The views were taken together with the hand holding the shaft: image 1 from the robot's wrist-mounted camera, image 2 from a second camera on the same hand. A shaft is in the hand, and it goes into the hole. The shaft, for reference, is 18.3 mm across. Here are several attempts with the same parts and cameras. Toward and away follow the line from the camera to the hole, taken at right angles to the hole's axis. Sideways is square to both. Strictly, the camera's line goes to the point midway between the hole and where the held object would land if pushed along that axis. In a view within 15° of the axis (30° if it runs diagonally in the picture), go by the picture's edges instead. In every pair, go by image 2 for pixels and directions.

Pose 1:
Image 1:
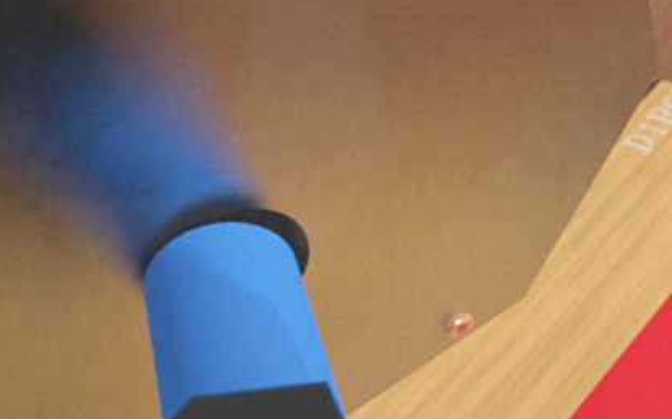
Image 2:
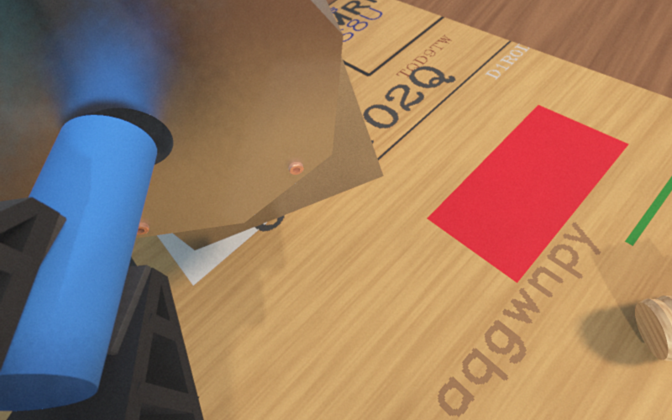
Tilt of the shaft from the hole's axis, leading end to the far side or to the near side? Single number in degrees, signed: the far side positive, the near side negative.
-6

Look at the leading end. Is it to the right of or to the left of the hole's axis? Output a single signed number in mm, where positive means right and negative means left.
-3.0

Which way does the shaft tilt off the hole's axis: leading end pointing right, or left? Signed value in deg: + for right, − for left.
6

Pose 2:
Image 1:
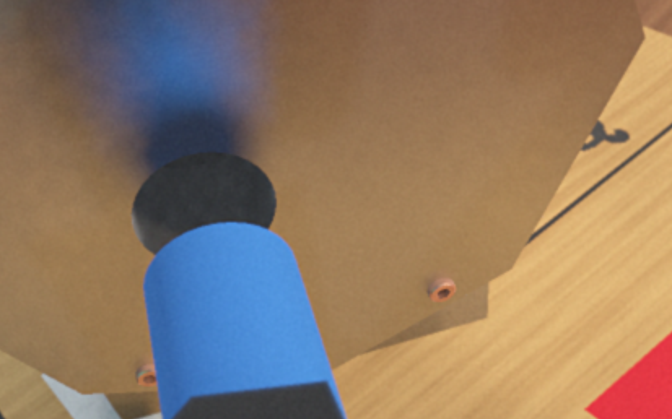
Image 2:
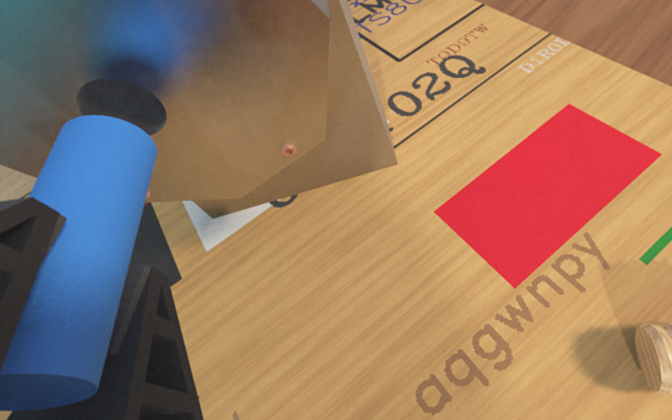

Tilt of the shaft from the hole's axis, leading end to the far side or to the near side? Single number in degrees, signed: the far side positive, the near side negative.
0

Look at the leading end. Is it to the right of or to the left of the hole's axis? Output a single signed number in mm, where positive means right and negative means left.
0.0

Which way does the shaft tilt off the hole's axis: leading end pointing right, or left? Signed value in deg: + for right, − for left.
0

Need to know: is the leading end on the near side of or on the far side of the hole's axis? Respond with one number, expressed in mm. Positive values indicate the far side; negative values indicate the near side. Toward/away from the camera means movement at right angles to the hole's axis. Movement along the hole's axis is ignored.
0.0

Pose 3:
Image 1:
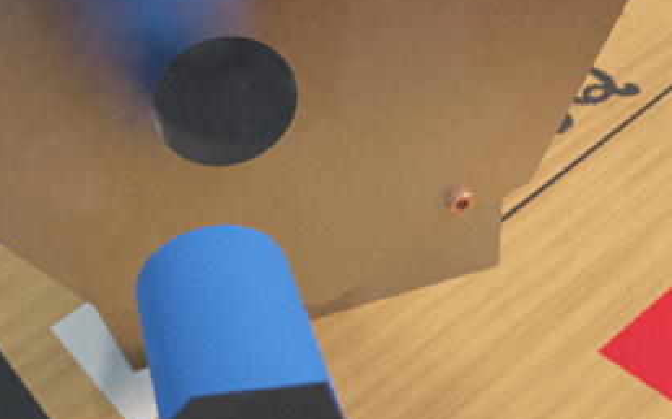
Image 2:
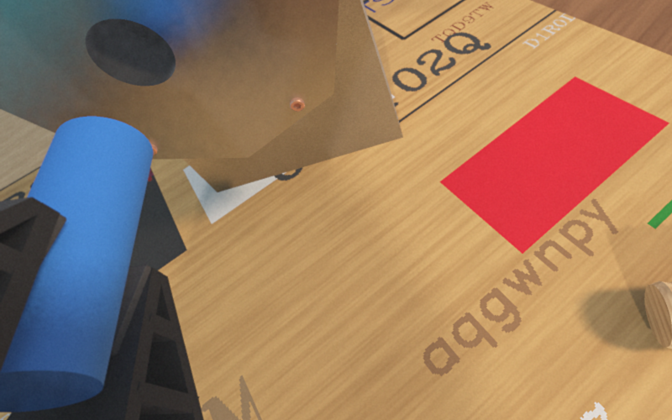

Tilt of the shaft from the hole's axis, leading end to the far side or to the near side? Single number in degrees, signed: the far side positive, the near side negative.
2

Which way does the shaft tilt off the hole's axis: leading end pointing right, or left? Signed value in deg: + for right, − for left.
-1

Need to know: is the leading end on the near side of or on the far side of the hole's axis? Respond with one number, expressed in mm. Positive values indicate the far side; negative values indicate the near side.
10.6

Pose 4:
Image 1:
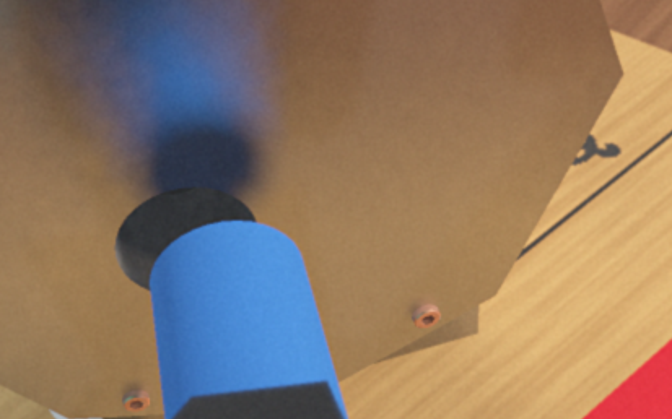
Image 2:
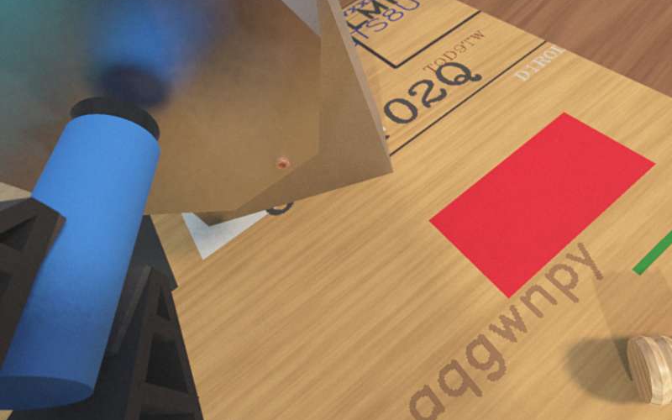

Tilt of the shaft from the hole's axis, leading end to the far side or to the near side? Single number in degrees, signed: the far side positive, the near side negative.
-1

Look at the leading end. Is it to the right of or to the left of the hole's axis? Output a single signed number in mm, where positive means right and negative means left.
0.7

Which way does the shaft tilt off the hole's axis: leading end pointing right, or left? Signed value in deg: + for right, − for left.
1

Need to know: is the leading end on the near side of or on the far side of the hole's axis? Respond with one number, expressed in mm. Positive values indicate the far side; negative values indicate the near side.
-4.7
